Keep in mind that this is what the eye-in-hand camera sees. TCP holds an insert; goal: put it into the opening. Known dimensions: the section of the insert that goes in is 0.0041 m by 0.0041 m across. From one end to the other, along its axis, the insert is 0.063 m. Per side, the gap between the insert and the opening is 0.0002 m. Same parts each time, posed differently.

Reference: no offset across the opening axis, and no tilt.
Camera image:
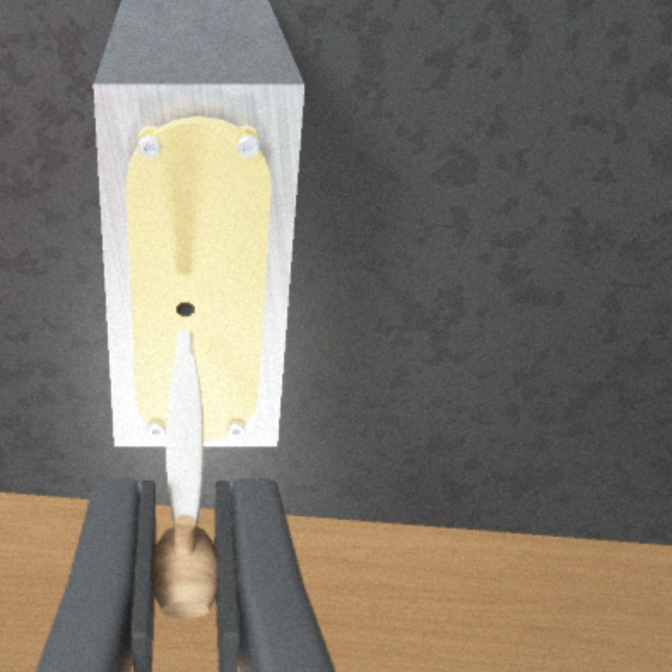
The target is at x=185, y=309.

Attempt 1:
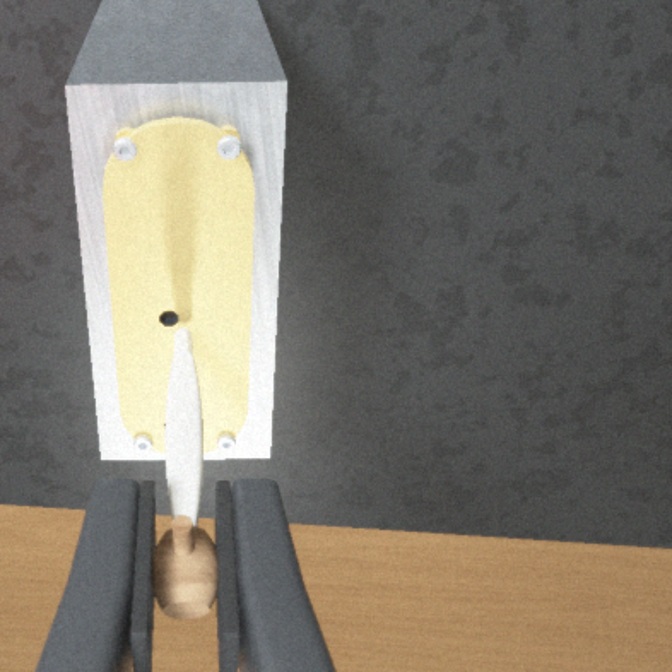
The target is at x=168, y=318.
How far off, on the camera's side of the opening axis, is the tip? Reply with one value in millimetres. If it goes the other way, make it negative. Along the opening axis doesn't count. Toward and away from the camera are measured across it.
-2
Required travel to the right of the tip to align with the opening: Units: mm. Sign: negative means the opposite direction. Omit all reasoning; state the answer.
-3
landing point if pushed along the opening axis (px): x=183, y=327

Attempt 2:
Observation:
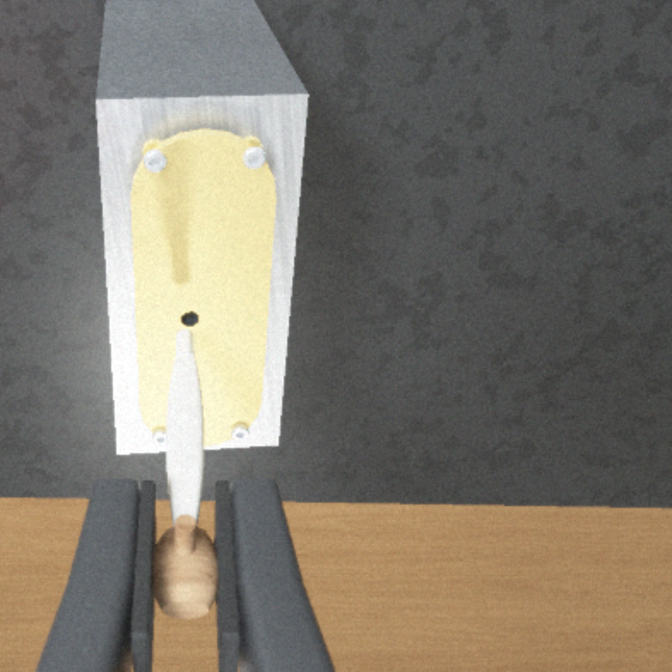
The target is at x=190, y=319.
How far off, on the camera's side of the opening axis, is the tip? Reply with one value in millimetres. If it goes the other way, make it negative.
2
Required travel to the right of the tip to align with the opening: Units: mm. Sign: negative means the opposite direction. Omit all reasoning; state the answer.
2
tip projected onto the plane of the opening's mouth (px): x=182, y=312

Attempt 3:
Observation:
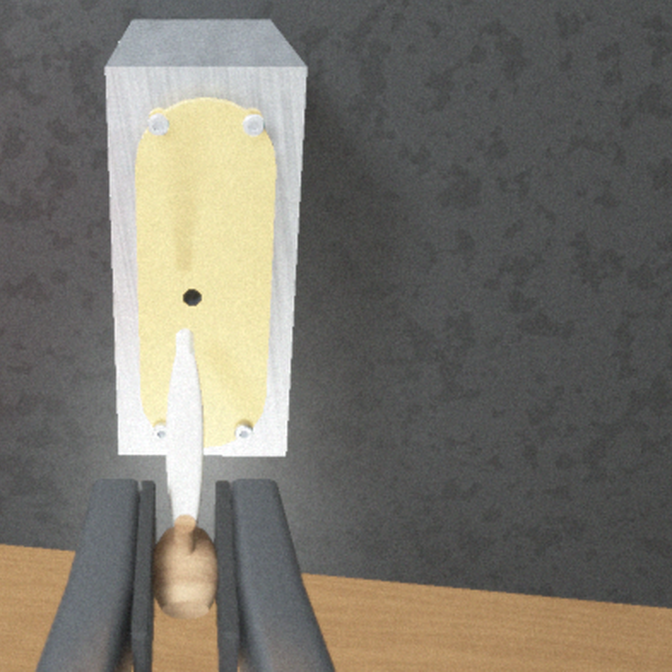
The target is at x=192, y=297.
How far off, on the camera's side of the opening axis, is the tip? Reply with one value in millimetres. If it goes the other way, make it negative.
-4
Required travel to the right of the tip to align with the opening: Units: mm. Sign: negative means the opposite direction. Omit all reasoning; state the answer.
2
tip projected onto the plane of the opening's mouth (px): x=185, y=311

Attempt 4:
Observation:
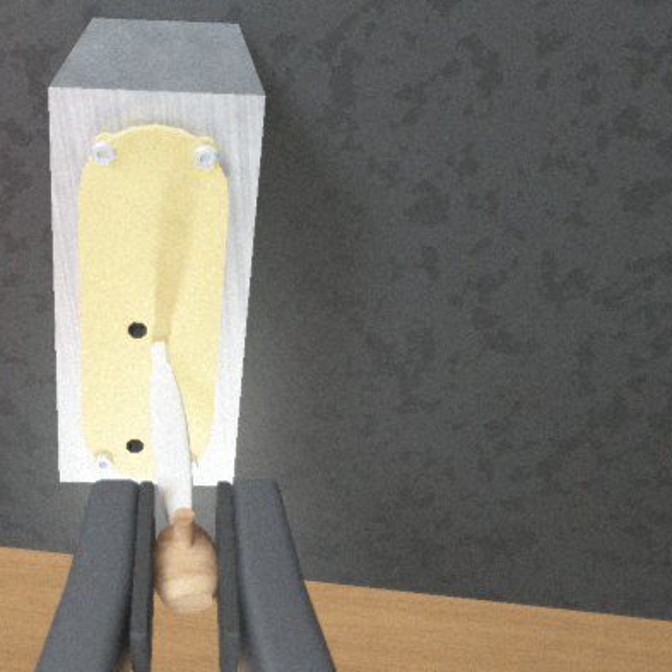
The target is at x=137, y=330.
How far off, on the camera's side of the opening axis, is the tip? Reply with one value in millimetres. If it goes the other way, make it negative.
-4
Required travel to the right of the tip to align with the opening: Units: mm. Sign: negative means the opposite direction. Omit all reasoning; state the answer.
-6
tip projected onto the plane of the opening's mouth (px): x=160, y=346

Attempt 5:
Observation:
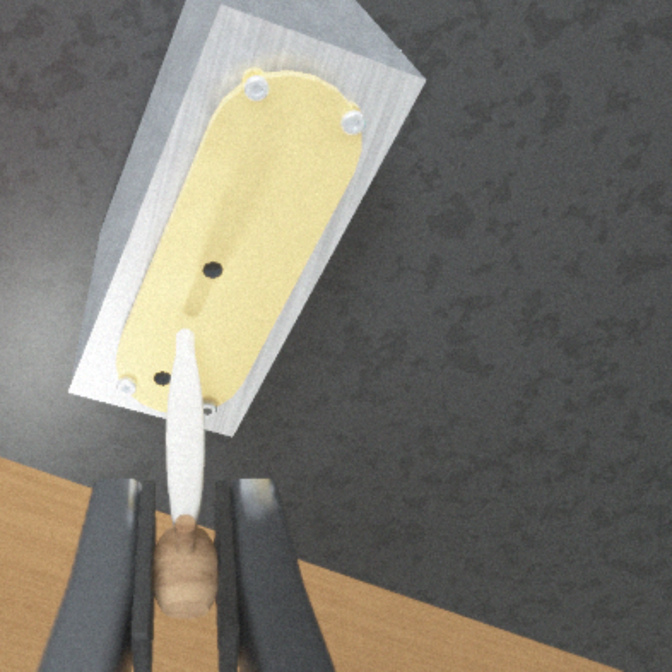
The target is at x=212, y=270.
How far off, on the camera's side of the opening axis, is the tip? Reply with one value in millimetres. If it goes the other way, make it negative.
-15
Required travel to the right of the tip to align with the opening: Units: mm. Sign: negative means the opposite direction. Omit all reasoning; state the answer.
7
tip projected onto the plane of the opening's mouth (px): x=185, y=324

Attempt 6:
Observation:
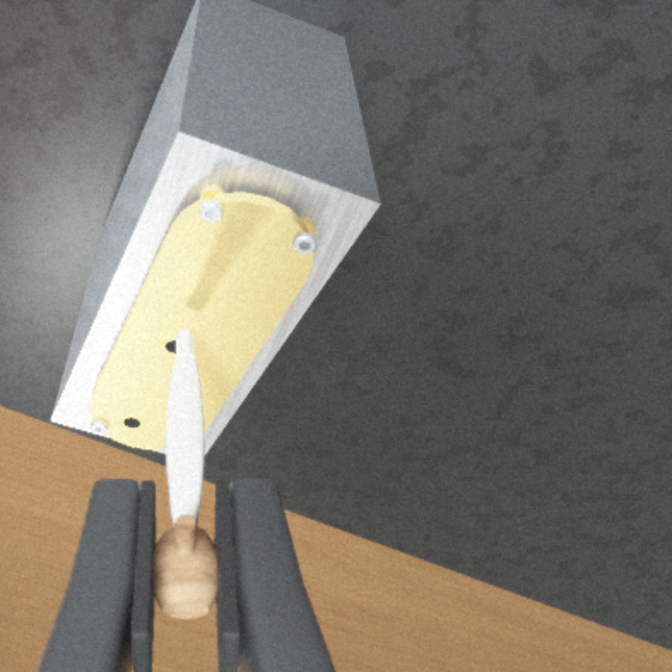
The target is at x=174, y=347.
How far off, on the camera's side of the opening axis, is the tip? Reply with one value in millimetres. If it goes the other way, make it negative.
10
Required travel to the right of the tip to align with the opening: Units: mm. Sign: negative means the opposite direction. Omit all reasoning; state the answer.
-2
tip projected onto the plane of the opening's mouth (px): x=186, y=320
